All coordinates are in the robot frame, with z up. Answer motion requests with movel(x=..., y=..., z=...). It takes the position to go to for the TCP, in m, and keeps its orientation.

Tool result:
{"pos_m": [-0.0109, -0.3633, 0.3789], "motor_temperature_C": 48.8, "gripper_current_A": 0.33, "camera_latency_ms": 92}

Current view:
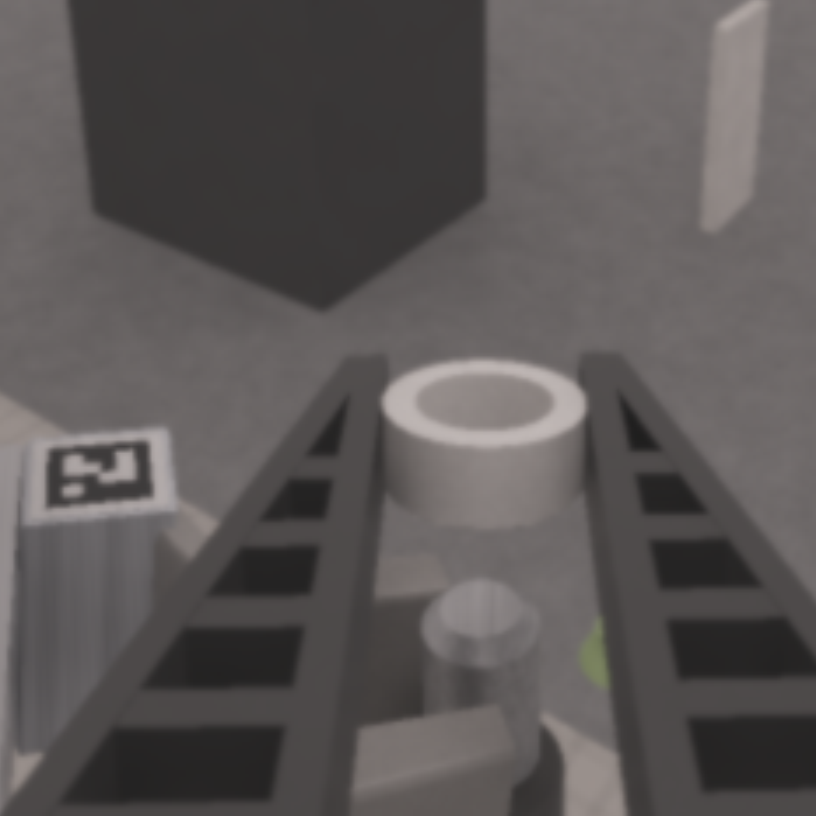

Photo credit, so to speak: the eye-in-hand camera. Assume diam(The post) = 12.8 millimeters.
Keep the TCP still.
movel(x=-0.0109, y=-0.3633, z=0.3789)
